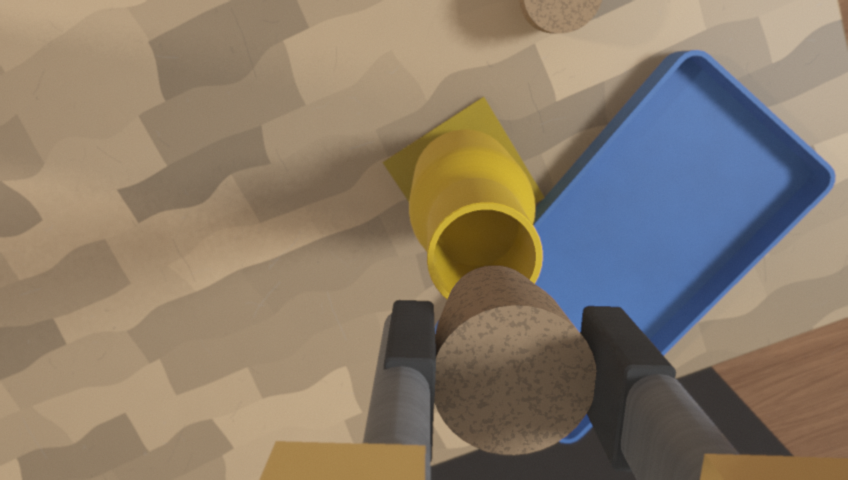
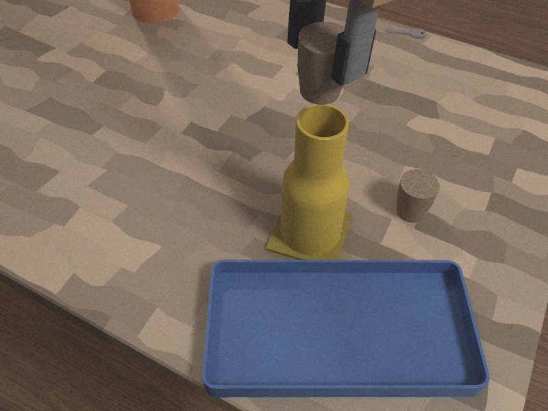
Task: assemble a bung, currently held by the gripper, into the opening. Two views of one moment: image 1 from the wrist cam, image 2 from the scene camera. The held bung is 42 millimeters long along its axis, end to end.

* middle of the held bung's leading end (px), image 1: [492, 310]
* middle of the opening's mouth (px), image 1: [484, 259]
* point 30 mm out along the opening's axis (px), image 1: [493, 293]
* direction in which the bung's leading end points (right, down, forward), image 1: [0.00, -0.26, 0.97]
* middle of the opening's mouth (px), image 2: [322, 120]
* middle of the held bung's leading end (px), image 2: [319, 91]
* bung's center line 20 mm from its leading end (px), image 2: [323, 67]
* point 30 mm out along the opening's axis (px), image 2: [326, 88]
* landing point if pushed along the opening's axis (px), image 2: [316, 124]
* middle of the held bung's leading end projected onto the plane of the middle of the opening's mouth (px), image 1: [484, 274]

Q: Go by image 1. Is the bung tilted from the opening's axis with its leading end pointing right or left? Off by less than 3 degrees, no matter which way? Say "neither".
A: neither

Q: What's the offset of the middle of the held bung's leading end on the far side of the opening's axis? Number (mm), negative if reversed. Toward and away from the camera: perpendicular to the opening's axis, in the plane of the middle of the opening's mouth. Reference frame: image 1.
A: +5.4

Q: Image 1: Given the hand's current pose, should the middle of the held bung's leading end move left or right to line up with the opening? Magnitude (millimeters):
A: 1.4 mm right

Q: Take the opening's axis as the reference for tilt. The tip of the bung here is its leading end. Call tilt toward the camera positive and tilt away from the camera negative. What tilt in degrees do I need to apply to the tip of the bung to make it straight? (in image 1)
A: +1.7°

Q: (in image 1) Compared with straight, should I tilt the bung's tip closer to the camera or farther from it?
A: Closer to the camera.
